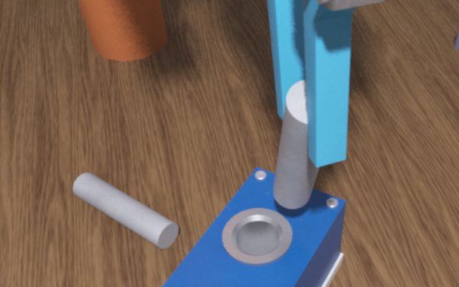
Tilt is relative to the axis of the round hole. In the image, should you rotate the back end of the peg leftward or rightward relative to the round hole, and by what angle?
Leftward, 5°
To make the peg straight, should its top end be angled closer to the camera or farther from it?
It should be angled farther from the camera.
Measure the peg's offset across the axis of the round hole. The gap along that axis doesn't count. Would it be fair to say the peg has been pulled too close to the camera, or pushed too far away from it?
pushed
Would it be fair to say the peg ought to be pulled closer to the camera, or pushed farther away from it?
pulled
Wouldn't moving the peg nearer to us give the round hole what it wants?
Yes
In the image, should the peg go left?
Yes
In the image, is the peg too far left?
No
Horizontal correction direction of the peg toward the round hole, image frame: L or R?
L
